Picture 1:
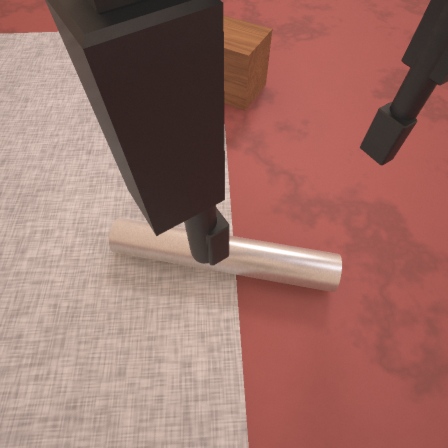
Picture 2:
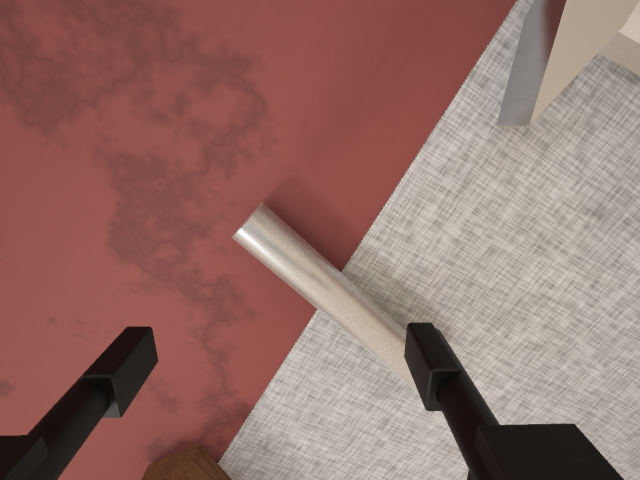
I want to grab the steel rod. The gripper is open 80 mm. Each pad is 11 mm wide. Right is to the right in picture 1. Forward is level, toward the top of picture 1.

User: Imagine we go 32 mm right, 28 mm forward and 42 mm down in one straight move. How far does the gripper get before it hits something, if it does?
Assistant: All the way
